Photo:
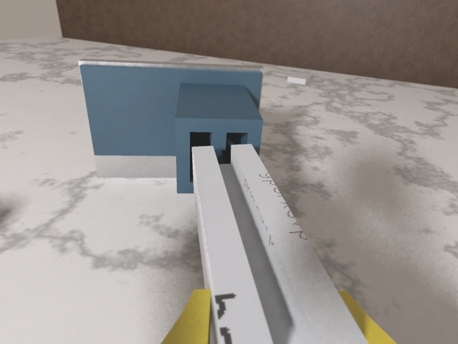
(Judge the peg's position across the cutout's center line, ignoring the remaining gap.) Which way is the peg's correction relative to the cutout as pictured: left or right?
Left
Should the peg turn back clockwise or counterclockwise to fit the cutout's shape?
clockwise
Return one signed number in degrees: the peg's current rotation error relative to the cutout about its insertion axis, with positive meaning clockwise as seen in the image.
-2
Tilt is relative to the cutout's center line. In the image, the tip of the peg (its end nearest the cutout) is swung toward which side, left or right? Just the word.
left
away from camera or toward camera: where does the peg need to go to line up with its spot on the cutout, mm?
toward camera, 0.8 mm
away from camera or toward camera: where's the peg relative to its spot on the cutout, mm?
away from camera, 0.8 mm
